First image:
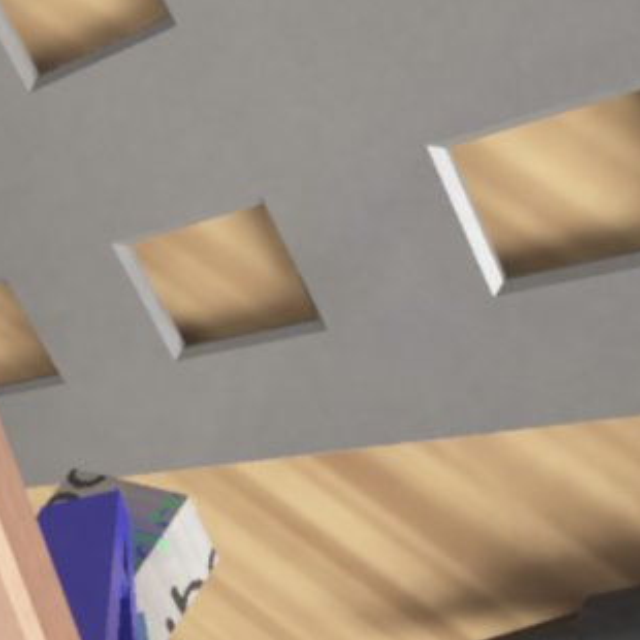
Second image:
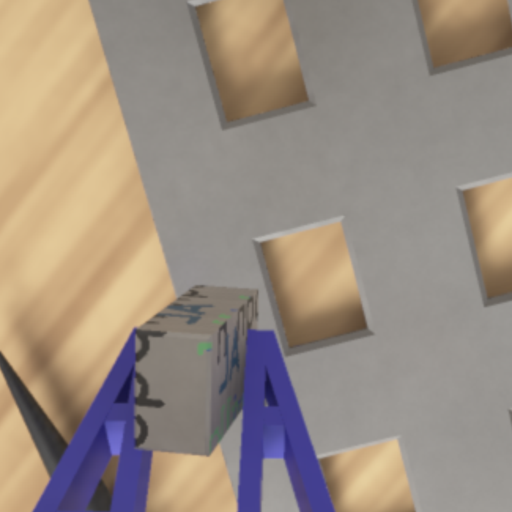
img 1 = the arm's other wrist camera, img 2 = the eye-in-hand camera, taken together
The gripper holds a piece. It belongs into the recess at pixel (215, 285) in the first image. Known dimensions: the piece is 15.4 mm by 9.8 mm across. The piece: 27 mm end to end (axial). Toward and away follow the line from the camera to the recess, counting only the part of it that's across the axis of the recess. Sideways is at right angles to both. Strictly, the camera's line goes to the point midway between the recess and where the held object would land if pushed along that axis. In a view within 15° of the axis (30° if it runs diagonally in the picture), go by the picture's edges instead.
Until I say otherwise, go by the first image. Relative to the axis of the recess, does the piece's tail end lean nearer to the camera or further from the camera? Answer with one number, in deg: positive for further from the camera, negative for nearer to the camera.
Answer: +10
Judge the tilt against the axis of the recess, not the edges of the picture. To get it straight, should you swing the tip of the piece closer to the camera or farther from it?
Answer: farther
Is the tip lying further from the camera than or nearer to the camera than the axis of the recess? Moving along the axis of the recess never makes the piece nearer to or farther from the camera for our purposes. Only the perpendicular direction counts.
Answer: Further
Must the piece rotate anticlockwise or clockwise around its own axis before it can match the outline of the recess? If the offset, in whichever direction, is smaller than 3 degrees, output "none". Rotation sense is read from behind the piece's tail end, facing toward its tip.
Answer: Anticlockwise
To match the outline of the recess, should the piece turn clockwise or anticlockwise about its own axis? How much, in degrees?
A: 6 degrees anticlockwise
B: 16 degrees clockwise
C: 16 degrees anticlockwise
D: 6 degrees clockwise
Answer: C
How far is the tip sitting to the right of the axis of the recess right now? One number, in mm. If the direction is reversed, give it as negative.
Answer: +11
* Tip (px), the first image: (146,509)
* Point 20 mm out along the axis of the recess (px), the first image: (123,380)
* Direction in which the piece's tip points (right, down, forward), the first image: [0.53, -0.68, 0.51]
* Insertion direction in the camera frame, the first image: [0.53, -0.54, 0.65]
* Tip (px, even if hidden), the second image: (226,336)
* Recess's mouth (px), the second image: (314,287)
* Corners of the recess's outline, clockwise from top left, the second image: (259,243), (340,222), (368,330), (289,350)
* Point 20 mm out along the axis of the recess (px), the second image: (317,323)
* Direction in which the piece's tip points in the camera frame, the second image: [0.18, -0.11, 0.98]
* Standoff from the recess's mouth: 24 mm
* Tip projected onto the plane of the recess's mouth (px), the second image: (235,291)
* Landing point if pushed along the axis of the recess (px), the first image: (248,387)
